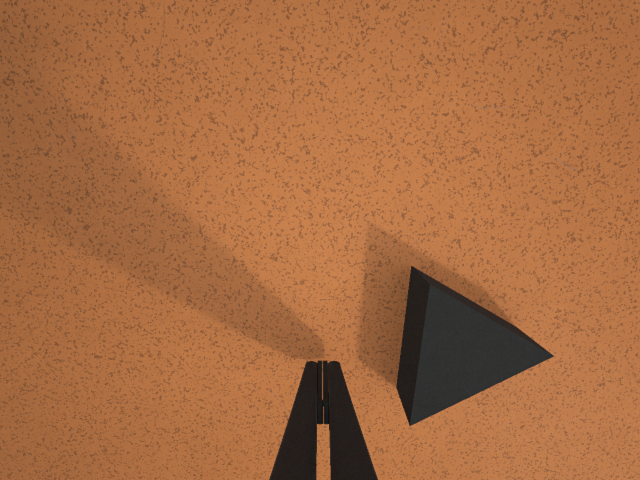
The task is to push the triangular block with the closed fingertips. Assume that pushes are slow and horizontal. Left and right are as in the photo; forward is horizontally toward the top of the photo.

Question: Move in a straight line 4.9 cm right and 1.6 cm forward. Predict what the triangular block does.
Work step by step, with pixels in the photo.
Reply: The push goes from (322, 368) to (425, 340).
In the photo, it goes mostly right.
The center of mass is at (451, 342). Projected to the push's height, it's at (446, 336).
The push's line passes through the center of mass.
Pushing right, through the center of mass, slides it with almost no turn.
Answer: It slides along with almost no turn.
